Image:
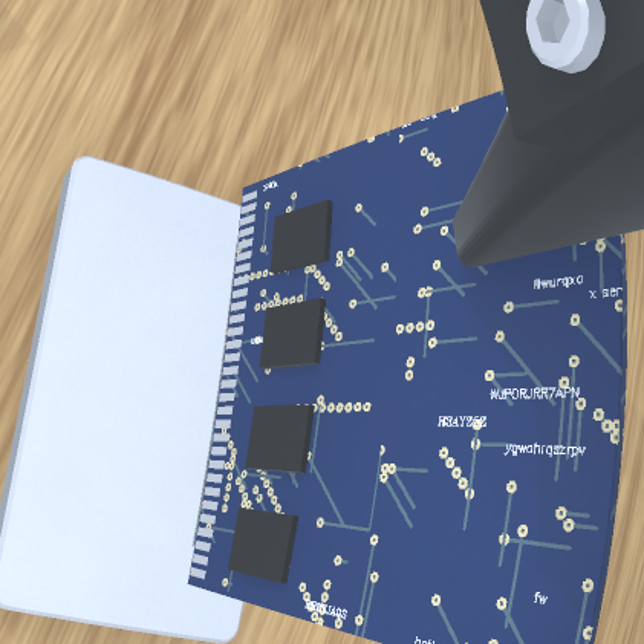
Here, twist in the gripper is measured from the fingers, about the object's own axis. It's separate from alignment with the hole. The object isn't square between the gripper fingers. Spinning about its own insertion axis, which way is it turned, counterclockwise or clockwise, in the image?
clockwise

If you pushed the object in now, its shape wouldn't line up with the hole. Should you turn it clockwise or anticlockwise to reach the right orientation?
Turn it clockwise.

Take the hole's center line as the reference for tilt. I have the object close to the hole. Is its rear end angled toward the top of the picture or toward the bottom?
Bottom

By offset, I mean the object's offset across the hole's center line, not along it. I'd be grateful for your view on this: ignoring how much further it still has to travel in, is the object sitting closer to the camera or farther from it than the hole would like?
closer

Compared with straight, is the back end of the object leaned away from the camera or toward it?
Away from the camera

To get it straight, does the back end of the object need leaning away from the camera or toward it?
Toward the camera

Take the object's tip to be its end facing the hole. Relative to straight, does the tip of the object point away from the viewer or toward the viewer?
toward
